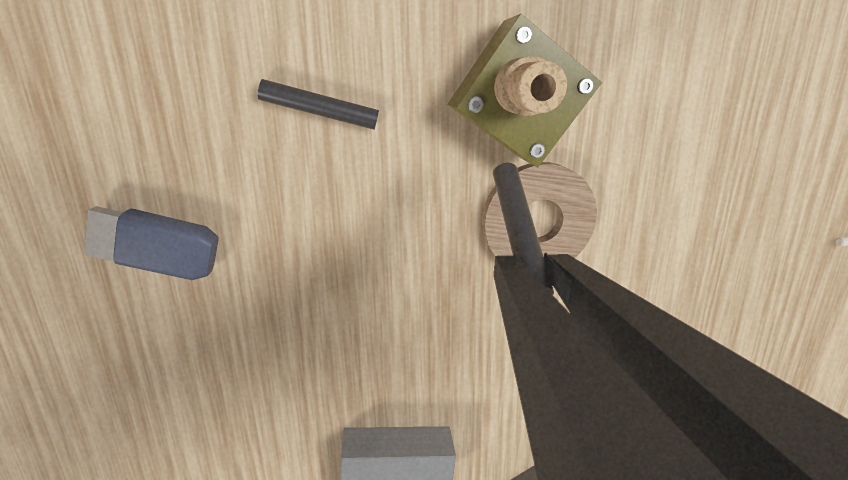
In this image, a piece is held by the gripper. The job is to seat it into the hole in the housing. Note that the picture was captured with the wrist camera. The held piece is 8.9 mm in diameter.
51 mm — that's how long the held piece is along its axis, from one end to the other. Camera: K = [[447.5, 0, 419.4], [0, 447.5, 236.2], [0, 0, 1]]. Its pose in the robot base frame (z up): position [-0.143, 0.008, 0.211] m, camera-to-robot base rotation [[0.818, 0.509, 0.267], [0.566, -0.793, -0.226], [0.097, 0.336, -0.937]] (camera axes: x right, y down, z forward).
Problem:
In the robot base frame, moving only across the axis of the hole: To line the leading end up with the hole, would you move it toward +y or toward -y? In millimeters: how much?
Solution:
+y, 31.0 mm

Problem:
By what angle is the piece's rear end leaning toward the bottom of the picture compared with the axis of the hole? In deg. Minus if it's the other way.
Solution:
31

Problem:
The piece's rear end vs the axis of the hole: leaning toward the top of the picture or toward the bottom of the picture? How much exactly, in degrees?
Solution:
Down, 31°

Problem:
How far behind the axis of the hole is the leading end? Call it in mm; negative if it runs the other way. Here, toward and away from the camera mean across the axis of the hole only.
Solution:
-3.2

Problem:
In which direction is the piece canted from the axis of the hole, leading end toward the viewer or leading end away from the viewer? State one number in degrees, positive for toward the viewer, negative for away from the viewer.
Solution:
12

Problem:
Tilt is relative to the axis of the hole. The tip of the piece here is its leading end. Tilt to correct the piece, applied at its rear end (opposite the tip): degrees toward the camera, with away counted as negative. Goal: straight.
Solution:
12°

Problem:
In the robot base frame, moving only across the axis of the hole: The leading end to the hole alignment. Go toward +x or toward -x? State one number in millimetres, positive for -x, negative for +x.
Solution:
5.4

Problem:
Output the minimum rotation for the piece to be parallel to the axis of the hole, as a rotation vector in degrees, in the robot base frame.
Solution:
[-27, -19, 0]

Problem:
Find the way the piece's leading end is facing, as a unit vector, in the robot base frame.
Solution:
[-0.31, 0.45, -0.83]
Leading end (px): (504, 171)
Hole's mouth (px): (543, 87)
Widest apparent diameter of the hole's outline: 28 px
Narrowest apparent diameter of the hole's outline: 25 px
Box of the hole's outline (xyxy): [530, 73, 556, 101]
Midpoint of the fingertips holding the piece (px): (529, 262)
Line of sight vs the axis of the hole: 20°
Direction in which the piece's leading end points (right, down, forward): [-0.08, -0.80, 0.60]
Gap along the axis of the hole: 4.7 mm
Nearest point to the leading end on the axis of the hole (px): (548, 87)
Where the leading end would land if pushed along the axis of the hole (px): (501, 169)
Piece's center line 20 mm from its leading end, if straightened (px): (522, 184)
